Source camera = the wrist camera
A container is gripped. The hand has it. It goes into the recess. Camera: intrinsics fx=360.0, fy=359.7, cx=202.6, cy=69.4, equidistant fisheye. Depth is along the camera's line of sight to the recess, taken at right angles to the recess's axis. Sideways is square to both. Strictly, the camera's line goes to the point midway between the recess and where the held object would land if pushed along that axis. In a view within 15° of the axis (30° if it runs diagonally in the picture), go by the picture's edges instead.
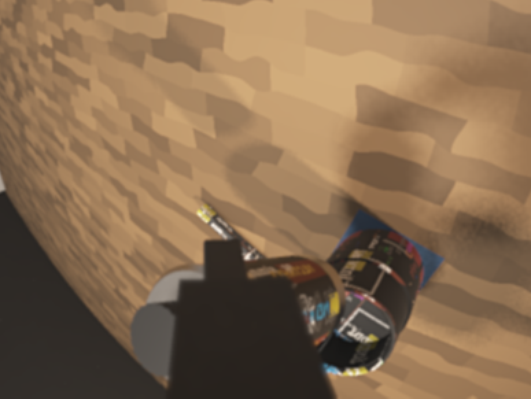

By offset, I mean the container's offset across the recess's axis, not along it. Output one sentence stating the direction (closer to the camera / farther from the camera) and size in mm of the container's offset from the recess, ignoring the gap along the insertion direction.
The container is 19 mm closer to the camera.
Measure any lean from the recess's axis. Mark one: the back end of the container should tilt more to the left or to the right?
right
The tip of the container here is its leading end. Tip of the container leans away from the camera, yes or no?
Yes
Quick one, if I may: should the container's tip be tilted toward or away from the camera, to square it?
Toward
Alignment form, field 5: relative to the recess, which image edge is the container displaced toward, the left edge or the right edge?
Left edge
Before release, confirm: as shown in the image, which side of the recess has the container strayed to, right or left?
Left
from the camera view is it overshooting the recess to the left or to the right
to the left
